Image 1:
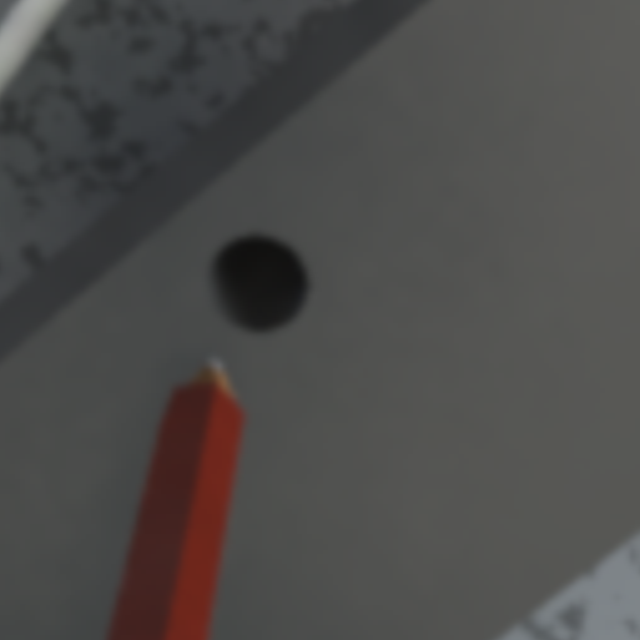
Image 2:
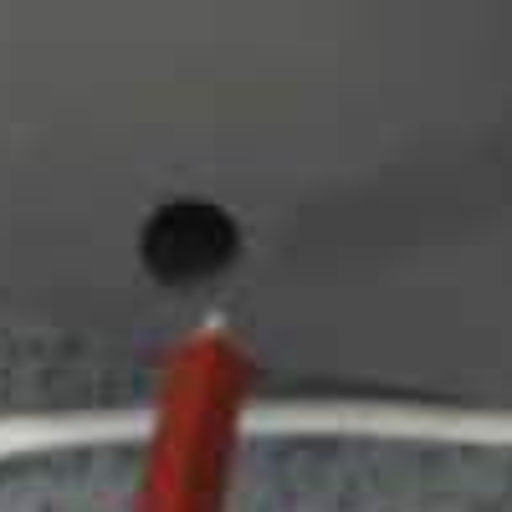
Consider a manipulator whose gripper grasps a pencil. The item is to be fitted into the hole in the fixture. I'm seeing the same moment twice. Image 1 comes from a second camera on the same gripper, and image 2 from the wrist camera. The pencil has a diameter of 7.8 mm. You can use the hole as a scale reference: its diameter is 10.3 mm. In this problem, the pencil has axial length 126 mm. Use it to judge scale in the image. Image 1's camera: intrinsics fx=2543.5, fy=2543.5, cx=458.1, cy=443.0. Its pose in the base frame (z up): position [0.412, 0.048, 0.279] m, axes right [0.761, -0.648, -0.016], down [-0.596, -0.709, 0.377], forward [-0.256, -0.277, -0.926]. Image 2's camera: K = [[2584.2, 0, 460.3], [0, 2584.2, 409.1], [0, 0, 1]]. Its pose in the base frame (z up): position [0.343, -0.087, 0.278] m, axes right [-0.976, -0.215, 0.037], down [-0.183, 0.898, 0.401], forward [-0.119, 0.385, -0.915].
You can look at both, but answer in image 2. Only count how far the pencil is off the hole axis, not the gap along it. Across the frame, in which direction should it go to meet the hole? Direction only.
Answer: left

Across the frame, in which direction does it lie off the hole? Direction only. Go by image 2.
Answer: right

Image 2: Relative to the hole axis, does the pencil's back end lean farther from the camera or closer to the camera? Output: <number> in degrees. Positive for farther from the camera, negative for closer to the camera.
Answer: -1

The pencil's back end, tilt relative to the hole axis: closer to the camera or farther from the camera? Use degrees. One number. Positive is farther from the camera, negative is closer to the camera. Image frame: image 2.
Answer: -1

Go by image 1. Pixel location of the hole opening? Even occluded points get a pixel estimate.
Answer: [257, 283]

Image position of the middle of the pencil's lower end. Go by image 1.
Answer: [213, 363]

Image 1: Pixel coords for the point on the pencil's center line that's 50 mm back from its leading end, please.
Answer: [166, 591]

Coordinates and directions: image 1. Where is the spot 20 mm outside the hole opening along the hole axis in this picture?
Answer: [238, 352]

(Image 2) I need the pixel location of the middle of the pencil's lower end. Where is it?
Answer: [218, 317]

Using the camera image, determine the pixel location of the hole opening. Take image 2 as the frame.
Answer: [191, 247]

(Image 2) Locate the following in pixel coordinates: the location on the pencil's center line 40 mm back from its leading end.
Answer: [182, 492]

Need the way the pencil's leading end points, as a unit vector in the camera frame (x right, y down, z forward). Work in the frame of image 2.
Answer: [-0.02, -0.38, 0.93]

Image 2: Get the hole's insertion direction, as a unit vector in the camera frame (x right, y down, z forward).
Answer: [-0.04, -0.40, 0.92]

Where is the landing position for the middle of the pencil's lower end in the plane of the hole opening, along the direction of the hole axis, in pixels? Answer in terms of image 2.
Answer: [226, 254]

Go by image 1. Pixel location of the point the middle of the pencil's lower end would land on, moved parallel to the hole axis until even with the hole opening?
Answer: [231, 305]

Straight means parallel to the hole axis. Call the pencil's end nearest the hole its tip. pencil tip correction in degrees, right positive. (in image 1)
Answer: 2

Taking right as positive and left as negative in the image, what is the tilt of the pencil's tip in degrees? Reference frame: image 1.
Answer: -2°
